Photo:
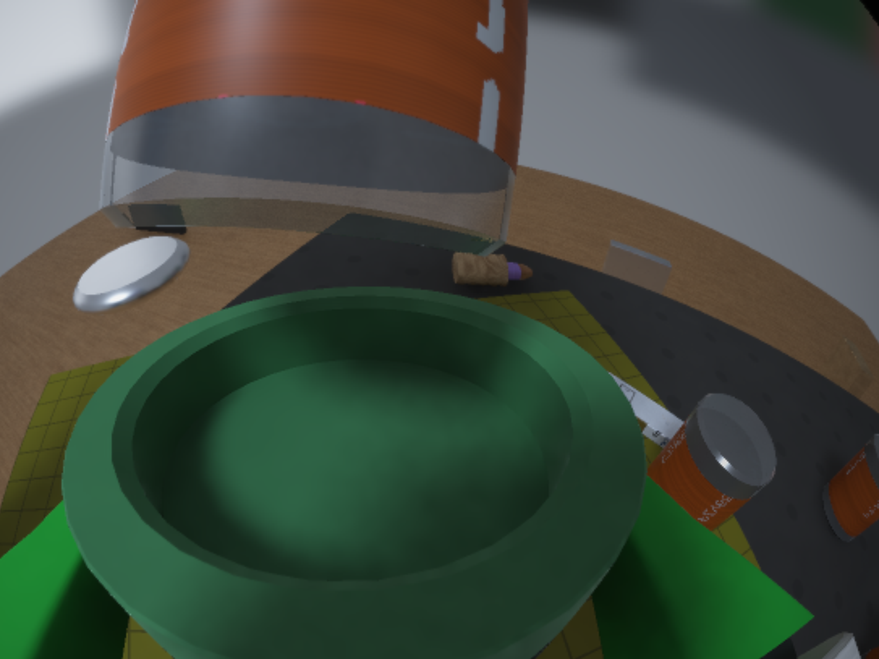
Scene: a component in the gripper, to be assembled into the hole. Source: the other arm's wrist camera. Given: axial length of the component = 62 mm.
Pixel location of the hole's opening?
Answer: (348, 371)

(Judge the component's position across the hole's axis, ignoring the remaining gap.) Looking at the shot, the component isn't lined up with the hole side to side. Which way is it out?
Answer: Left

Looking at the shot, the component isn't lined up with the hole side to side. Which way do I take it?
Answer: Right

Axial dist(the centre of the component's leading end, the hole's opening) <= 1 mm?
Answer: No

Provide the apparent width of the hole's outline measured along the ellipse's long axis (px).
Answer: 451 px

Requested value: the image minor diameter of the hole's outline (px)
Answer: 268 px

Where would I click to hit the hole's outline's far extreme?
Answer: (337, 299)

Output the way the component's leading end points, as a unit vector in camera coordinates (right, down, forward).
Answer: [-0.12, 0.92, 0.37]

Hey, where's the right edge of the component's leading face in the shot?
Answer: (472, 254)

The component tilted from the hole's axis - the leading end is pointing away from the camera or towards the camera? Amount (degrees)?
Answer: Towards, 9°

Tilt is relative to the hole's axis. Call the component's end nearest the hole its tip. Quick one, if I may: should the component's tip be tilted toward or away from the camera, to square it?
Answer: Away

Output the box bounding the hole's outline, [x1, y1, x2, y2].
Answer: [127, 299, 577, 567]

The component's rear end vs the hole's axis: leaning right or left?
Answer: Right

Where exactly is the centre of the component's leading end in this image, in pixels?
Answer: (302, 231)

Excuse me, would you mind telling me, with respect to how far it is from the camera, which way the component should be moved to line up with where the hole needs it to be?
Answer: Nearer the camera

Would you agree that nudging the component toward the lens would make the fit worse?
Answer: No

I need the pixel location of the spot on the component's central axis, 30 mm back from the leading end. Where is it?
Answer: (330, 23)

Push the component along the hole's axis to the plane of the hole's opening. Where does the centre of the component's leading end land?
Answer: (312, 355)

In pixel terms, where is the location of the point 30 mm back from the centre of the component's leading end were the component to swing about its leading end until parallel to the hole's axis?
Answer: (290, 8)
